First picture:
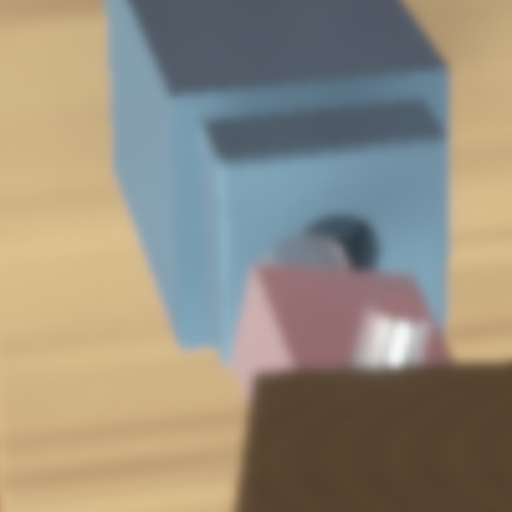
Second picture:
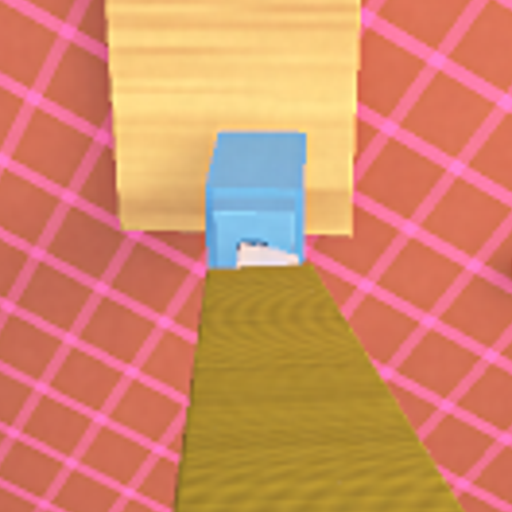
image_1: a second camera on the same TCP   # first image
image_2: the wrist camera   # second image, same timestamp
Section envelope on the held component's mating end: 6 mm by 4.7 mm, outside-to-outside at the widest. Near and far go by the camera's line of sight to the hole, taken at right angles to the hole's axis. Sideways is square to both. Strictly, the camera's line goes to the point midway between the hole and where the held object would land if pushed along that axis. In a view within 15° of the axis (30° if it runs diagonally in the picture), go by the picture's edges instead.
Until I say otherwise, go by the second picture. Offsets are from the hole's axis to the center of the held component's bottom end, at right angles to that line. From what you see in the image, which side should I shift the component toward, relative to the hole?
The left

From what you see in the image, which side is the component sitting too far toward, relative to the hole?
The right

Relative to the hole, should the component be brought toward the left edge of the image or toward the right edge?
It should be brought toward the left edge.

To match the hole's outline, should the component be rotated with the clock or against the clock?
against

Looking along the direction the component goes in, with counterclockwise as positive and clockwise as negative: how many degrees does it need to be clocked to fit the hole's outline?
11.6°

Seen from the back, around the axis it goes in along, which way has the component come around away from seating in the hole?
Clockwise
